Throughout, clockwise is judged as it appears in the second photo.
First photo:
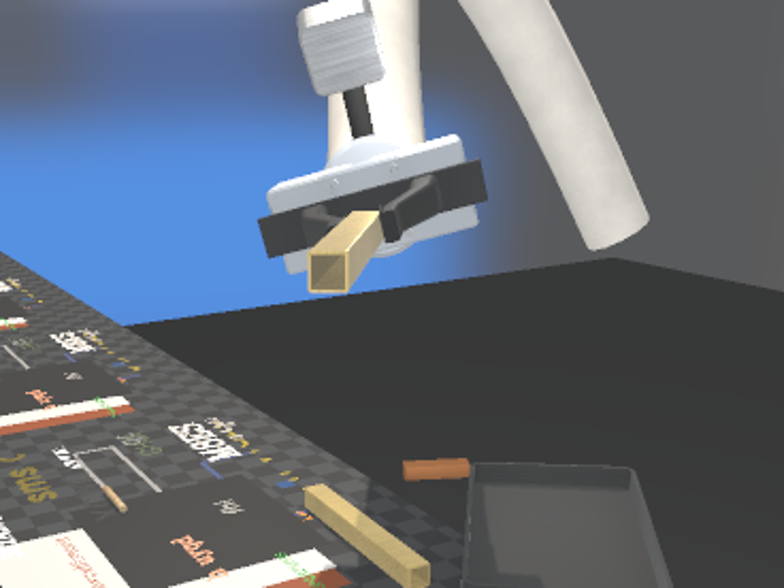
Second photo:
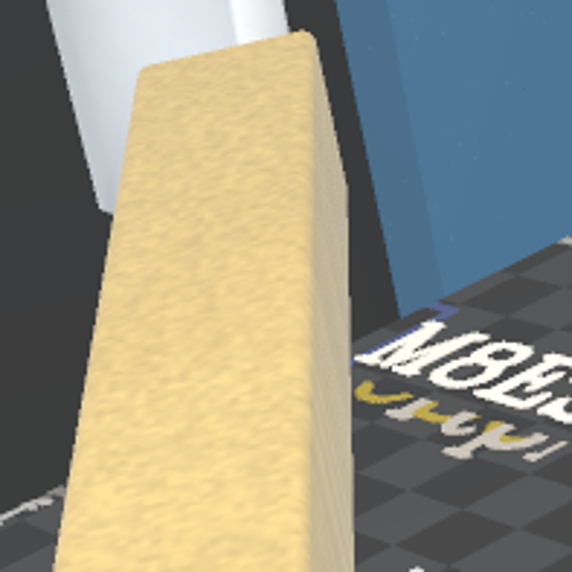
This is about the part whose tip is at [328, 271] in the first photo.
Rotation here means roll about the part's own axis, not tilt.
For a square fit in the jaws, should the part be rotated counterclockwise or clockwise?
clockwise
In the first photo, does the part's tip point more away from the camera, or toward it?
toward
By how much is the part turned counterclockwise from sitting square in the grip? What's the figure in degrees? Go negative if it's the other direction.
14
